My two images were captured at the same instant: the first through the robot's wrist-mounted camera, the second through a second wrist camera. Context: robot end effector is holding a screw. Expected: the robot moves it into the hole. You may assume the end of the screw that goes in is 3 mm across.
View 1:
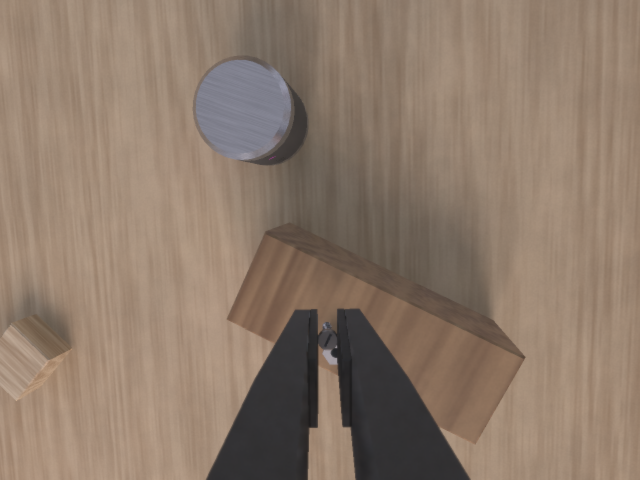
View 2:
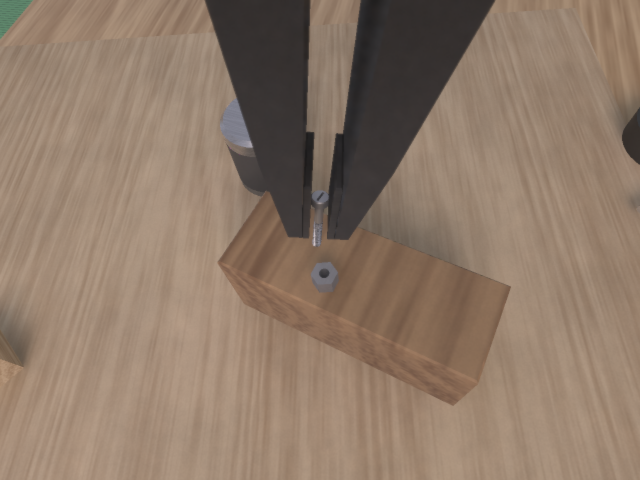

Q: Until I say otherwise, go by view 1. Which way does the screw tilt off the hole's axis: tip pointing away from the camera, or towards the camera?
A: away

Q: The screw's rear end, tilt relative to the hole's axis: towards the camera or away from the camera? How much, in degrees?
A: 10° towards

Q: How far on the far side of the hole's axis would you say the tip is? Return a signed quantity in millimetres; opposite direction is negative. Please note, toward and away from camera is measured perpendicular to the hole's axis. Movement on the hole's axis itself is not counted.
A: -8.8

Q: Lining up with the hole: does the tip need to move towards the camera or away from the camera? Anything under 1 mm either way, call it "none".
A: away
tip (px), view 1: (326, 326)
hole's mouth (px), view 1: (335, 352)
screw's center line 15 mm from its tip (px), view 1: (327, 334)
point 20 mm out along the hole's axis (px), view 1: (329, 378)
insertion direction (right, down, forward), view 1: [0.13, -0.11, 0.98]
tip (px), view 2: (316, 243)
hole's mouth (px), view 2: (324, 273)
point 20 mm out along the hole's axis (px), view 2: (319, 245)
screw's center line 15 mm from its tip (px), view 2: (318, 215)
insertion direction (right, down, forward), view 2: [0.08, 0.49, 0.87]
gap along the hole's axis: 2.7 mm
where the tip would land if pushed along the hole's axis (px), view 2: (317, 247)
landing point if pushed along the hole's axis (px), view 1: (327, 323)

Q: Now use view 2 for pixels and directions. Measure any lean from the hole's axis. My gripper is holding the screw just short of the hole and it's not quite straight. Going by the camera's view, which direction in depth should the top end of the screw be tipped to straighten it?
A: Toward the camera

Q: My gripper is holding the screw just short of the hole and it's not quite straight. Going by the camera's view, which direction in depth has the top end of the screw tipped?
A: Away from the camera
